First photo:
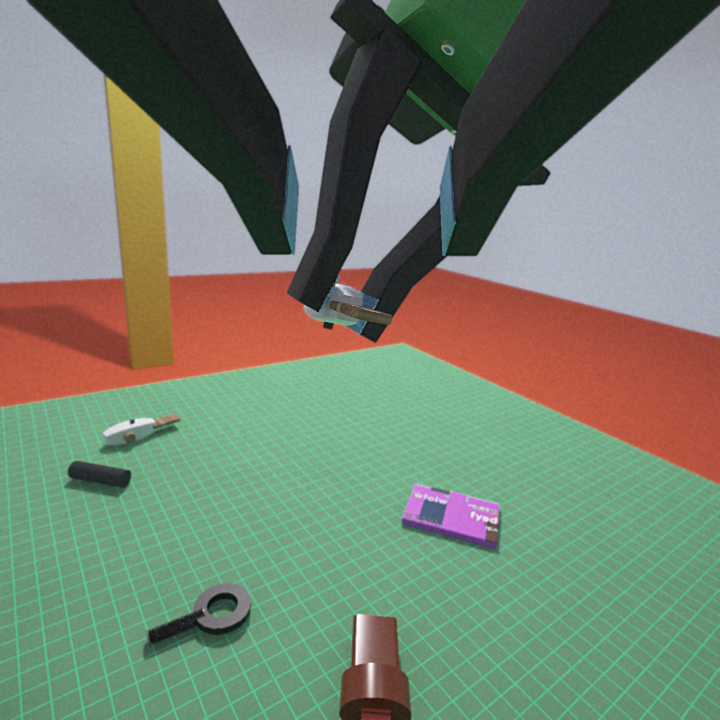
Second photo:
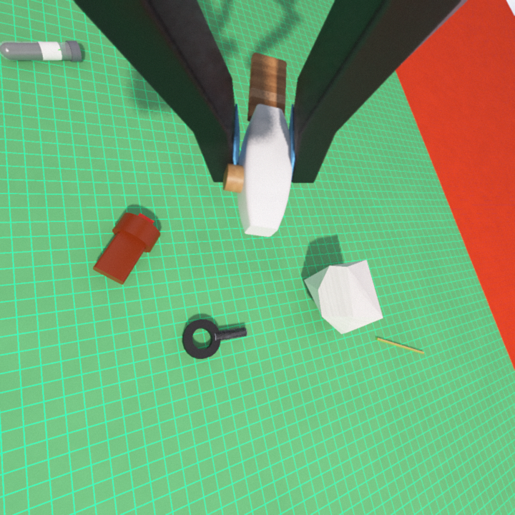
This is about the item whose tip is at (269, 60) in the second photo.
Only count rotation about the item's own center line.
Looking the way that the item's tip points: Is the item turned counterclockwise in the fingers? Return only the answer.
no
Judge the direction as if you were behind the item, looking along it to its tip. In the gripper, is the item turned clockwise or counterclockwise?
clockwise
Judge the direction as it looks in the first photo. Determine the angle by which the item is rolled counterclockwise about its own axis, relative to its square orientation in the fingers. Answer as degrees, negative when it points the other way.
16.9
